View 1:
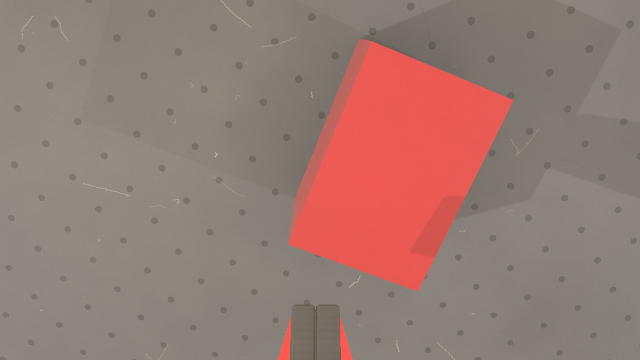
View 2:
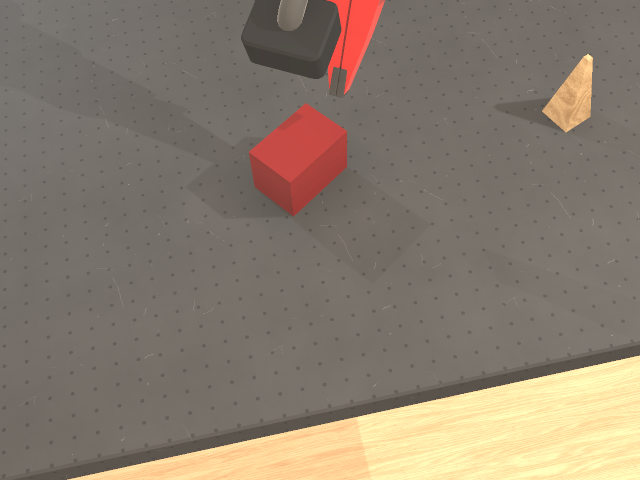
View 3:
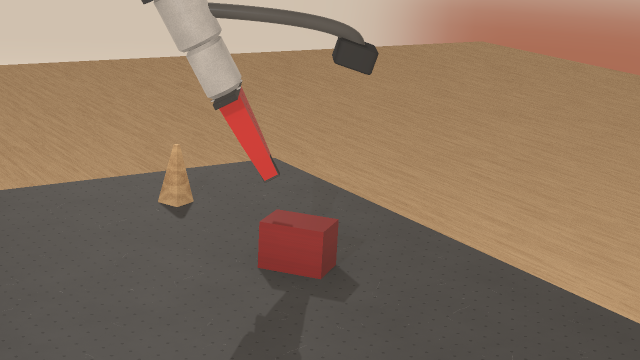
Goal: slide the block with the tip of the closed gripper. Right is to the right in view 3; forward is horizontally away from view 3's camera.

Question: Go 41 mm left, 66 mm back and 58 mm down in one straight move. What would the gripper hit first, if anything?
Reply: Nothing
